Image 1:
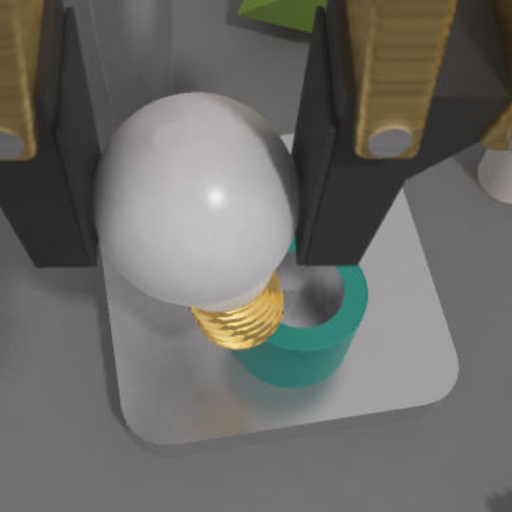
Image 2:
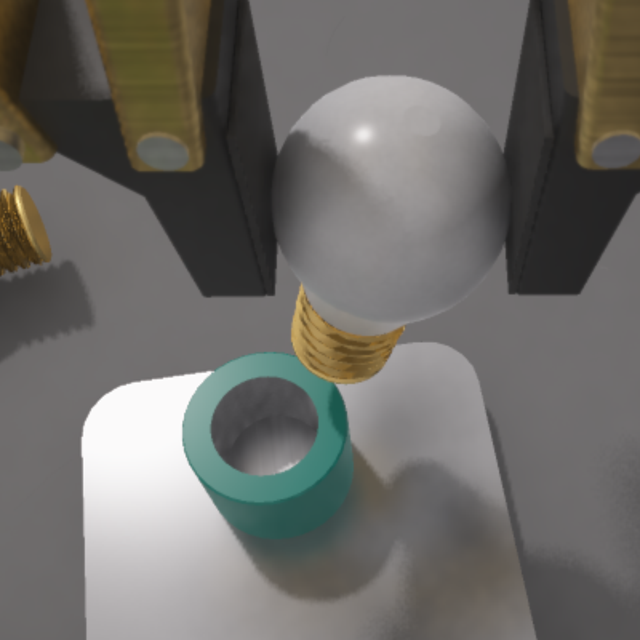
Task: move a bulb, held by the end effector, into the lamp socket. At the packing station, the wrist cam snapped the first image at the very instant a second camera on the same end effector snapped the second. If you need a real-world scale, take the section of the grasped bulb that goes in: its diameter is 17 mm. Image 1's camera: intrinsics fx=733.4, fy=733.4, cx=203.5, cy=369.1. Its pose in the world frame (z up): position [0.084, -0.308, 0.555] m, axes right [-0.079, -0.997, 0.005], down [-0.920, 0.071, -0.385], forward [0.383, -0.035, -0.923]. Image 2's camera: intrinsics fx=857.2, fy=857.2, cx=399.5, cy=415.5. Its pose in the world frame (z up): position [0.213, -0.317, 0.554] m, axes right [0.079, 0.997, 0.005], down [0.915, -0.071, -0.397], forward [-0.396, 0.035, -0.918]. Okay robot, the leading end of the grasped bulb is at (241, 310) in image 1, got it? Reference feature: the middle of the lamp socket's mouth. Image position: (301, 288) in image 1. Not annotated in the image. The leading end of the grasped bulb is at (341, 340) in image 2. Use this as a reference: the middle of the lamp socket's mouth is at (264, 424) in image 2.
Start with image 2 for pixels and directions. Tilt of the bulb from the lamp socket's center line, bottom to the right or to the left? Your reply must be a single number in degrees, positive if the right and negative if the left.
-13

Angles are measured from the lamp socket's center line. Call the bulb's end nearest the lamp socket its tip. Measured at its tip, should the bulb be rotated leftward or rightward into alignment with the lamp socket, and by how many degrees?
Rightward, 13°

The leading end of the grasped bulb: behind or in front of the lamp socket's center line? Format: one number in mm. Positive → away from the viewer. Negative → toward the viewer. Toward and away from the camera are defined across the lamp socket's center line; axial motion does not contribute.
7

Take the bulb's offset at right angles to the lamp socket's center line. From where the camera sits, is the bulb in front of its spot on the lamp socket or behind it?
behind

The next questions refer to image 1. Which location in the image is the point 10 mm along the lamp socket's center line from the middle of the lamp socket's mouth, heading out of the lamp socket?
(307, 263)

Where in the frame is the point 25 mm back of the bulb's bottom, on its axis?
(212, 241)

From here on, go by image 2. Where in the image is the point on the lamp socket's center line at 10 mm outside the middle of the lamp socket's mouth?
(255, 400)

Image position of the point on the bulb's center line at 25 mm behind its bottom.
(373, 252)

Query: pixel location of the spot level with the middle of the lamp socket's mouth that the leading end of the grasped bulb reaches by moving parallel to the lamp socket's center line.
(344, 368)

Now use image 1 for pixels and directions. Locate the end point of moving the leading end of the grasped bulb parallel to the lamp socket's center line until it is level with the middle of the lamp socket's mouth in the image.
(238, 334)
